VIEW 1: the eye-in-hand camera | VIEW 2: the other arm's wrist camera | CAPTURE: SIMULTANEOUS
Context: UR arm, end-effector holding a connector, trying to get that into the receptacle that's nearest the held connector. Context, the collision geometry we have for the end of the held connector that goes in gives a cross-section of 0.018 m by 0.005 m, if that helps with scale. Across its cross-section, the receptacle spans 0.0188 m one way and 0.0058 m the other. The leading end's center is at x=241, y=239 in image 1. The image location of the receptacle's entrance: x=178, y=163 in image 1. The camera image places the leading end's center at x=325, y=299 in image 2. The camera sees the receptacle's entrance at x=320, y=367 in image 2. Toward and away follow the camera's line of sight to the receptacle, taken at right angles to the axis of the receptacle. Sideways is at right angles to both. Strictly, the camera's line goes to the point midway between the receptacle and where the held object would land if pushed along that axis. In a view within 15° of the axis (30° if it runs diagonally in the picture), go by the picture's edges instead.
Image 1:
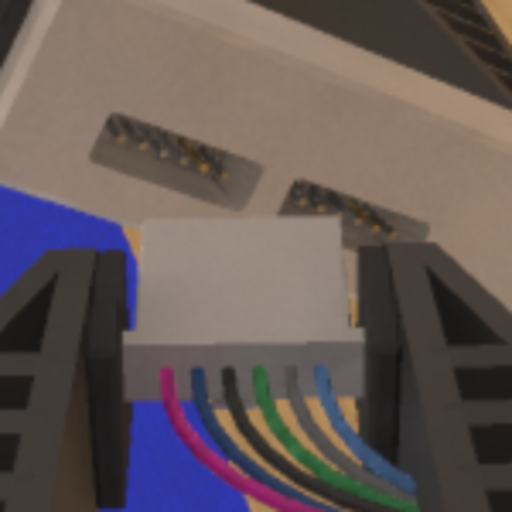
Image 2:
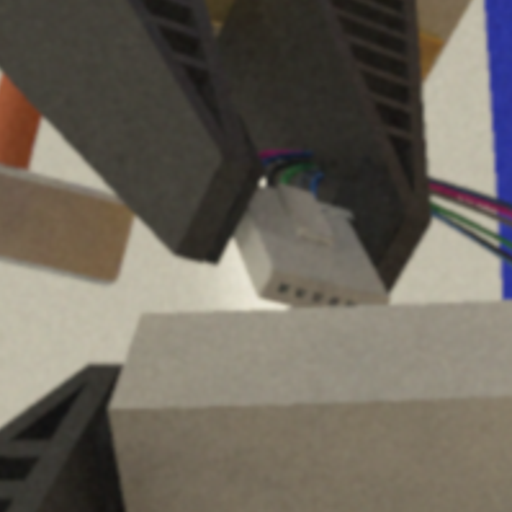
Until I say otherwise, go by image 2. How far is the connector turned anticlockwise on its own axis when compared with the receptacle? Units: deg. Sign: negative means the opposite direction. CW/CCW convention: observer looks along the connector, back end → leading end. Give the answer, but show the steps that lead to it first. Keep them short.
Across its leading end, its midline runs from x=317, y=314 to x=334, y=284
Matched to the receptacle, that would run from x=326, y=315 to x=325, y=283
So it's rolled about 30° anticlockwise
Answer: +30
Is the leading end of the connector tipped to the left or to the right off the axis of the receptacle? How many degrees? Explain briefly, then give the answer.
Leading end at x=325, y=299
20 mm back along its center line: x=286, y=216
If it were straight, that would be at x=330, y=235
The difference has a component of 45.8 px to the left
At about 7.07 px/mm, that's 45.8 / 7.07 = 6.5 mm
Its back end leans asin(6.5 / 20) = 19° that way, so its leading end points to the right
Answer: 19° right
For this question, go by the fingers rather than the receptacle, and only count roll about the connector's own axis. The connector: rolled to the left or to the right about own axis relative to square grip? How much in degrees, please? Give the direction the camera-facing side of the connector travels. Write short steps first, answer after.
Across its leading end, its midline runs from x=317, y=314 to x=334, y=284
Square in the fingers, that would run from x=317, y=314 to x=334, y=284
So it's rolled about 0°
Answer: 0°
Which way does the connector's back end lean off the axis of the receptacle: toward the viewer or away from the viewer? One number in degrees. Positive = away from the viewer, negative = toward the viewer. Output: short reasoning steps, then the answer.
Leading end at x=325, y=299
20 mm back along its center line: x=286, y=216
If it were straight, that would be at x=330, y=235
The difference has a component of 18.9 px toward the viewer
At about 6.51 px/mm, that's 18.9 / 6.51 = 2.9 mm
Its back end leans asin(2.9 / 20) = 8° that way, so its leading end points away from the viewer
Answer: -8
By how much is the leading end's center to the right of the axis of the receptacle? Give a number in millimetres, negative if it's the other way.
0.0
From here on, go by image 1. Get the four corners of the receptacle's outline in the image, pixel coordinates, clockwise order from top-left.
x=111, y=109, x=267, y=165, x=242, y=214, x=86, y=161
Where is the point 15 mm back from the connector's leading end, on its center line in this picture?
x=242, y=327
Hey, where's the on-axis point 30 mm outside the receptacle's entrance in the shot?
x=294, y=304
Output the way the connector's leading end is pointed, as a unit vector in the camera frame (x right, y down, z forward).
[-0.01, -0.43, 0.90]
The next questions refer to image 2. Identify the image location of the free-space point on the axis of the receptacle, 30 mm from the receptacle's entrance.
x=329, y=257
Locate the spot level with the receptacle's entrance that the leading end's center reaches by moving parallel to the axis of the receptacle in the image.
x=320, y=367
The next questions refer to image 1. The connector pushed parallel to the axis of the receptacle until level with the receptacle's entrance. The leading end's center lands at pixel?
x=178, y=163
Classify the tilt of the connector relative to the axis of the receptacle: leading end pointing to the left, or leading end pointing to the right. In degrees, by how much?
18° right
